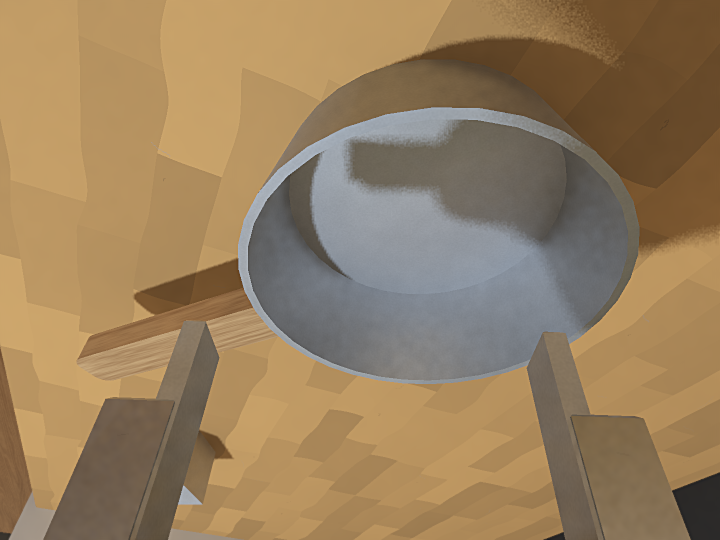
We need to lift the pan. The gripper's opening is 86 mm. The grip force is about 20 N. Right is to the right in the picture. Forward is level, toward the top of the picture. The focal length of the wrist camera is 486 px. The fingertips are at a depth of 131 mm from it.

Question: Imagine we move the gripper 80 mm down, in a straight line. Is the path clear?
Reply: No.

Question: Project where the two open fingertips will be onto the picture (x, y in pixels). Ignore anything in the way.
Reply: (265, 166) and (490, 171)
